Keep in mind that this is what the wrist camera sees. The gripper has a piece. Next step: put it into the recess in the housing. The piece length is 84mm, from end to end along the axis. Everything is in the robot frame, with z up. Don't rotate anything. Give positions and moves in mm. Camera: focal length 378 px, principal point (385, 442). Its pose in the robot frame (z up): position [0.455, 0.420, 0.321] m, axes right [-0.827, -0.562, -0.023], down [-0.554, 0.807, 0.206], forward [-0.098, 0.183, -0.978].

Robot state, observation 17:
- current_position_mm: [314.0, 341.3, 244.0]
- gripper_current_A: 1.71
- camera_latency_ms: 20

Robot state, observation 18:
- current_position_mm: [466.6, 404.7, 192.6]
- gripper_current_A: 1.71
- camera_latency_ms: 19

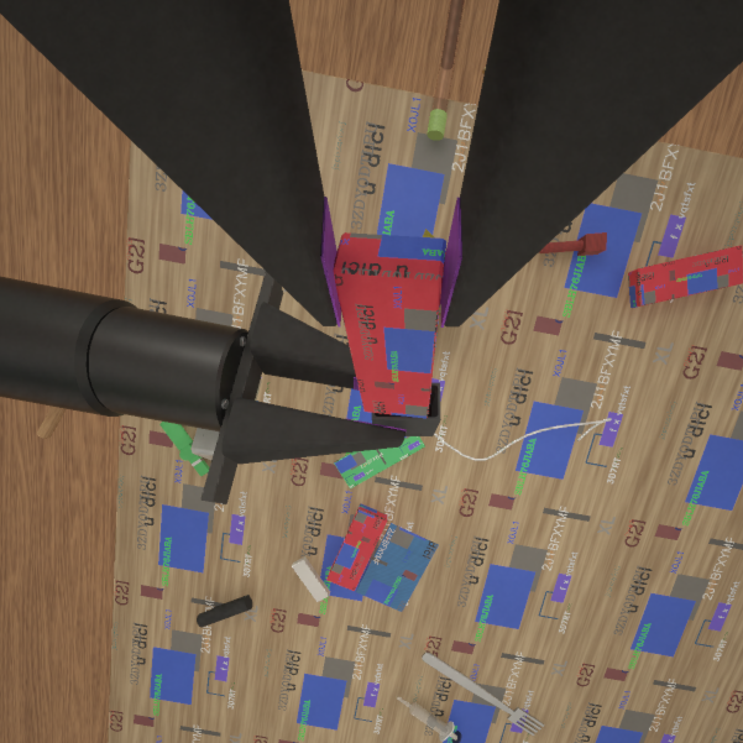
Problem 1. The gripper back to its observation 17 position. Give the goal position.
[314.0, 341.3, 244.0]

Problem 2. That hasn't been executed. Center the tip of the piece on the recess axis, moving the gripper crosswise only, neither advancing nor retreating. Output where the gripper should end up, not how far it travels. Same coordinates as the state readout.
[464.4, 399.9, 191.3]
